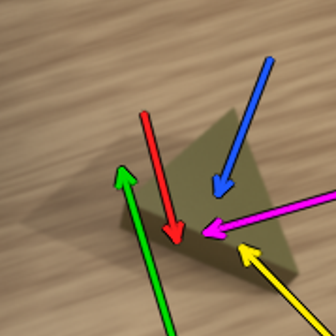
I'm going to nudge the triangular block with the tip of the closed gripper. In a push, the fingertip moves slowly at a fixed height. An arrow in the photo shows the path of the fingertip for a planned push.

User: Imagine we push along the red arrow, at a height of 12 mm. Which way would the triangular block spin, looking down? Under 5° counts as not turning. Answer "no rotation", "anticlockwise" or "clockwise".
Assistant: anticlockwise
